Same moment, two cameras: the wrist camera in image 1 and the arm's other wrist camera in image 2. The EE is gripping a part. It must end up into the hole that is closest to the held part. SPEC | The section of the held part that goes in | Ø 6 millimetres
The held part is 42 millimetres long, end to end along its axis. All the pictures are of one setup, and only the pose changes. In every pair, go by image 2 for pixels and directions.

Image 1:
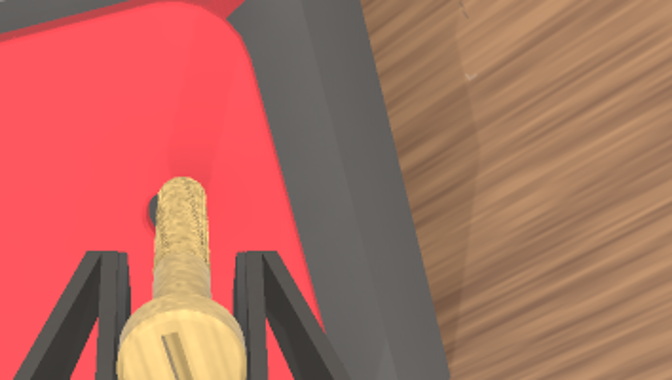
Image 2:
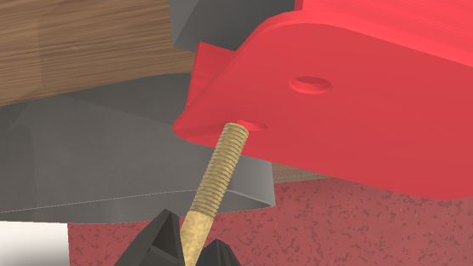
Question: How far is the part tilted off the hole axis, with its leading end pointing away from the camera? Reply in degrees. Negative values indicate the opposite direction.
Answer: +8

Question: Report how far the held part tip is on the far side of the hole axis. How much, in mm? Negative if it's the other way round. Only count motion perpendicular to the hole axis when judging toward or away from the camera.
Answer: +1.5

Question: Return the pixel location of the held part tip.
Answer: (237, 129)

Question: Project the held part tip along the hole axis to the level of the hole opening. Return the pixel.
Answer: (237, 125)

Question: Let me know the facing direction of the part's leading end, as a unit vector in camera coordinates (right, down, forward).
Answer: [0.39, -0.88, 0.28]

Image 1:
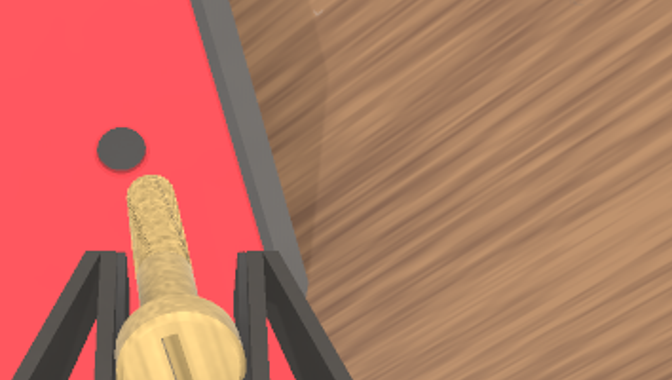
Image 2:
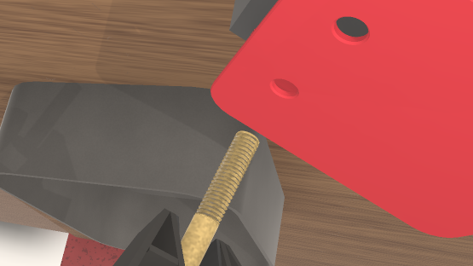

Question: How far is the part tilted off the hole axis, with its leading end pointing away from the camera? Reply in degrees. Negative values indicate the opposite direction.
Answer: 0

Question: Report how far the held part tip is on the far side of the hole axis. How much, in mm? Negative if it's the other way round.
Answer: -1.3

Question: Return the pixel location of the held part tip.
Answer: (248, 138)

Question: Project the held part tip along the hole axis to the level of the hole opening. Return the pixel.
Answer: (276, 81)

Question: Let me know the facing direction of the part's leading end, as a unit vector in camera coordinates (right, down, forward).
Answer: [0.45, -0.83, 0.33]
